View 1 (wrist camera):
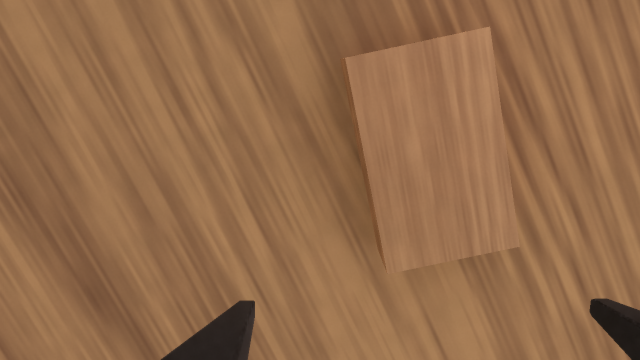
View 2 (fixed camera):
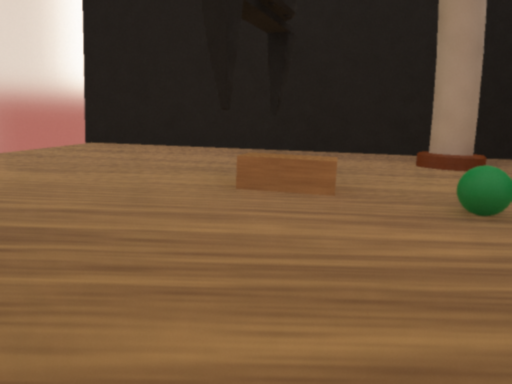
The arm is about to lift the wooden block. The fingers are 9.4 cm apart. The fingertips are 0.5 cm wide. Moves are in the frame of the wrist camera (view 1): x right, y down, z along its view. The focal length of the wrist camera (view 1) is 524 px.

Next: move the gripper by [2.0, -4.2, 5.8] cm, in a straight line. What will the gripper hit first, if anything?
The table

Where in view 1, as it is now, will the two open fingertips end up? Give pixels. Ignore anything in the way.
[324, 163] and [564, 164]

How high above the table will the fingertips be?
-0.7 cm

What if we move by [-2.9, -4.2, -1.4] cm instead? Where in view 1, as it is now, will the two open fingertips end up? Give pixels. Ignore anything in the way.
[131, 155] and [503, 156]

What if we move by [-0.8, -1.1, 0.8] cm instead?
[230, 264] and [548, 263]
